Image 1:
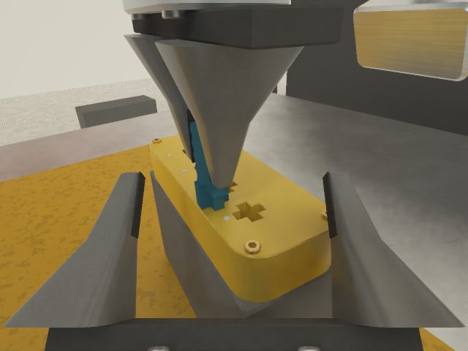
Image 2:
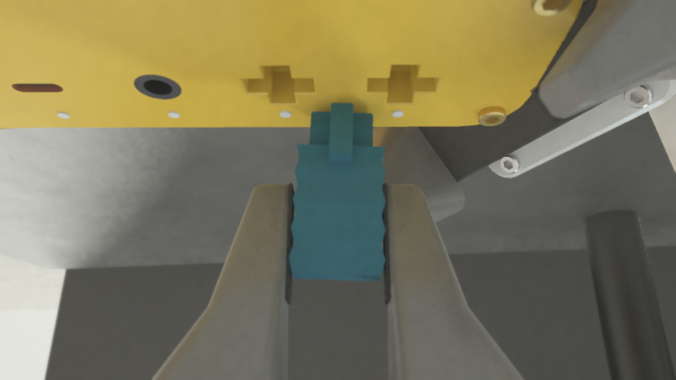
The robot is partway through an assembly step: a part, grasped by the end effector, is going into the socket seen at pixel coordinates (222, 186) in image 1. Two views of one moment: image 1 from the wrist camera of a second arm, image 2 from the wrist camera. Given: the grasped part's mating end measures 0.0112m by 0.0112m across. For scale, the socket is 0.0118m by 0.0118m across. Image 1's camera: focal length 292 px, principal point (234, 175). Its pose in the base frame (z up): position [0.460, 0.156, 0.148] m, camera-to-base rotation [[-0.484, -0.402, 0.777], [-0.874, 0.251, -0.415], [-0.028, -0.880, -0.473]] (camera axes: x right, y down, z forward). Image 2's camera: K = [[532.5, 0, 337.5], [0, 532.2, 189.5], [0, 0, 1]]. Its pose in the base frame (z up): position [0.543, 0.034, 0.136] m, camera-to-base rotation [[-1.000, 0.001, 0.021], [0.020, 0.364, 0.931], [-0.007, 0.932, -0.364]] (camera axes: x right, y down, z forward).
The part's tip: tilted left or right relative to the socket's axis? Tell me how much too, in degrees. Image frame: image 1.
1.8° right

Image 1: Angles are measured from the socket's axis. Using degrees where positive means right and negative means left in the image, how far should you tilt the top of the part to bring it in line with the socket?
1.8°

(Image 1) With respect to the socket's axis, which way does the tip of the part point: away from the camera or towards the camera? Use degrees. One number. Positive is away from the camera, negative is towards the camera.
-0.9

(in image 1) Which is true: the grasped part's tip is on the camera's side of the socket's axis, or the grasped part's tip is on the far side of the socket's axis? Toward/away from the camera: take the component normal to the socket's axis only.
camera's side

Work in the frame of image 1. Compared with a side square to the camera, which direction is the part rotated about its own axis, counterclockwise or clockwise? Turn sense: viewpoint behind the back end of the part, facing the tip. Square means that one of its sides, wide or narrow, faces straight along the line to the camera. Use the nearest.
counterclockwise
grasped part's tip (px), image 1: (213, 202)
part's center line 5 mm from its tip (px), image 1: (212, 191)
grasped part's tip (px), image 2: (342, 117)
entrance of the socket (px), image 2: (279, 86)
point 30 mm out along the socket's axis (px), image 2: (270, 259)
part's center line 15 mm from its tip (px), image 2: (339, 193)
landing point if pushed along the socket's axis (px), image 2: (342, 113)
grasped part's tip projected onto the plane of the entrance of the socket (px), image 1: (213, 204)

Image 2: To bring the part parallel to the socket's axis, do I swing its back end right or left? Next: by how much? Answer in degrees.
1.5° right

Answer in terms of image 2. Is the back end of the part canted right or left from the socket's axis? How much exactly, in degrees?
1.5° left
